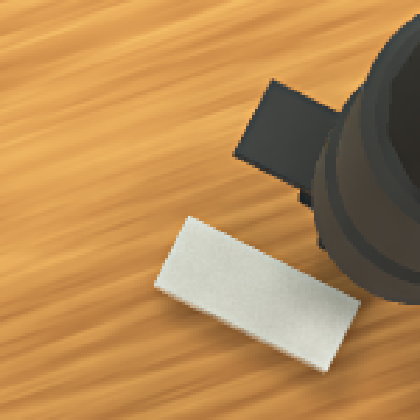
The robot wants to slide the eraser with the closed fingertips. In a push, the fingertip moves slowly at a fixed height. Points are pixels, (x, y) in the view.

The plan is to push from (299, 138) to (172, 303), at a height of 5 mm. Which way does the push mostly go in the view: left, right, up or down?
down

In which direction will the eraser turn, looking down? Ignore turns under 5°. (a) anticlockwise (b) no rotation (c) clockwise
a
